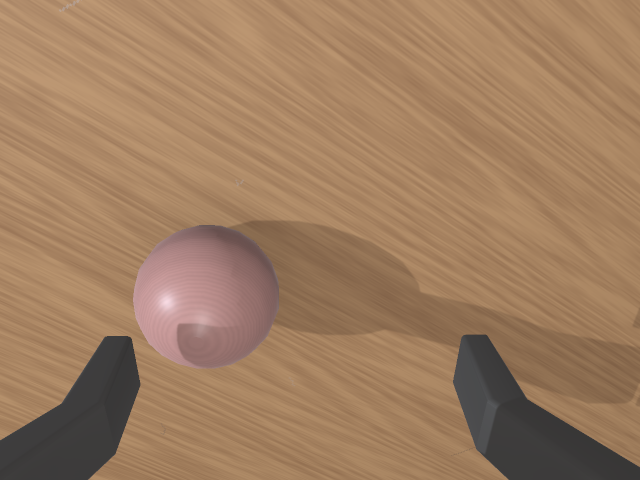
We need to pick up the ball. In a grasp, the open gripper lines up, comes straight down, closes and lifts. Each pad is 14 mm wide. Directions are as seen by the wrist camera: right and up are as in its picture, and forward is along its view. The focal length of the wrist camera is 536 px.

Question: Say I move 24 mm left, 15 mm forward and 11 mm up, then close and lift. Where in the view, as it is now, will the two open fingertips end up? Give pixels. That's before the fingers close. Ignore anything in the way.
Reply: (58, 302) and (344, 301)

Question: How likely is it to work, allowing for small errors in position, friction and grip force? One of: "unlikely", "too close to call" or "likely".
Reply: too close to call
